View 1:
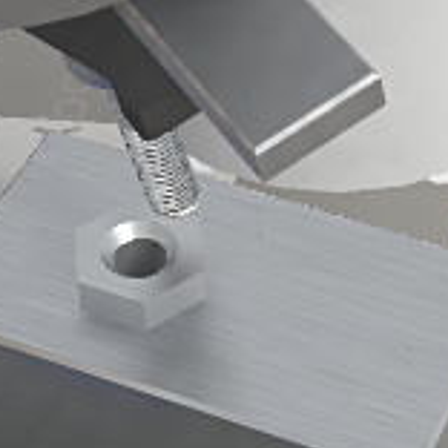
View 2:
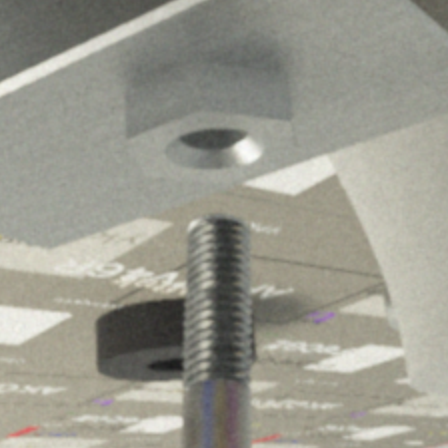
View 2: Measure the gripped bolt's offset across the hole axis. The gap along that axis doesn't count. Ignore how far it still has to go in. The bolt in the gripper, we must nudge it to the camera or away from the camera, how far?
To the camera, 6 mm.
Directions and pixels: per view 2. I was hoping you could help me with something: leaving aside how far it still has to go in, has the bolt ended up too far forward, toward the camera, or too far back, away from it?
back
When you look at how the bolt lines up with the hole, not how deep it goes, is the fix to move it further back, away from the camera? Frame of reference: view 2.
No
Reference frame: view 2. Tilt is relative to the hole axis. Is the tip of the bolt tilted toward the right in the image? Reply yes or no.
yes
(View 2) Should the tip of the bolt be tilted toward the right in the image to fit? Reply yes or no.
no
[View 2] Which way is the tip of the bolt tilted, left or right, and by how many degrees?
Right, 4 degrees
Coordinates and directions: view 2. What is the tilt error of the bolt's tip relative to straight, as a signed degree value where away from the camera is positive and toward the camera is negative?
+12°
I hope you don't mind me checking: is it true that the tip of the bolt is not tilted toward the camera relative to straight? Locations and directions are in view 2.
Yes
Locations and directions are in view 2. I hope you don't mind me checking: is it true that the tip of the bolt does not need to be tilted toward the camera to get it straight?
No
